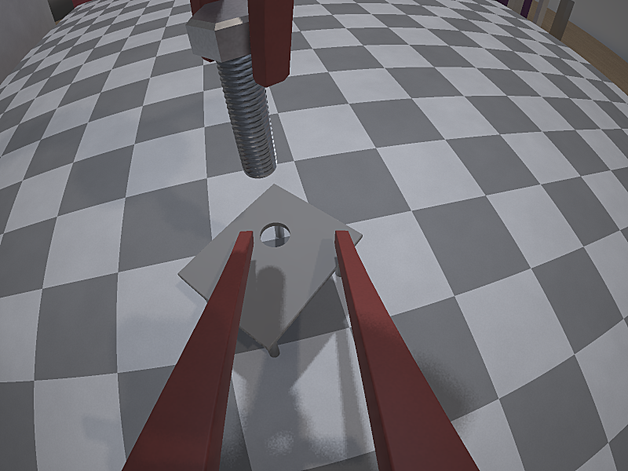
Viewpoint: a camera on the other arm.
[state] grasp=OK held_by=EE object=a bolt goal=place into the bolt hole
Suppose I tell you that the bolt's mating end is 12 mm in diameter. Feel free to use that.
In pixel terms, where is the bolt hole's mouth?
x=275, y=234
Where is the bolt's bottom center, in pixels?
x=260, y=166
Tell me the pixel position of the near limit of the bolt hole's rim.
x=277, y=247
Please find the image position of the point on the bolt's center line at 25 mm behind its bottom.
x=248, y=108
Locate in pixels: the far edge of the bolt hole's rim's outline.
x=273, y=222
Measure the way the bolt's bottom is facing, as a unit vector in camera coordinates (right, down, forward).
[0.02, 0.52, 0.85]
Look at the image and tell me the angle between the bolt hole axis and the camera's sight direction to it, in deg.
35.6
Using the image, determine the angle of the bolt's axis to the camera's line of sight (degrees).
44.2
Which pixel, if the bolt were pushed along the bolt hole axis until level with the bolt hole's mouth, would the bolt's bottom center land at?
x=270, y=235
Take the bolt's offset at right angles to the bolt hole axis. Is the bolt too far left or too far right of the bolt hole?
left
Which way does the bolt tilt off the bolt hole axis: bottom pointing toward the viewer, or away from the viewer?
Away
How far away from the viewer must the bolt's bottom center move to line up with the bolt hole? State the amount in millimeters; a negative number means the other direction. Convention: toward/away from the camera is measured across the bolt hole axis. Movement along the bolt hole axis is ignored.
0
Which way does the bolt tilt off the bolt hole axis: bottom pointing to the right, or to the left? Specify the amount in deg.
2.6 deg right
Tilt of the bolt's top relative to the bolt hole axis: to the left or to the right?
Left
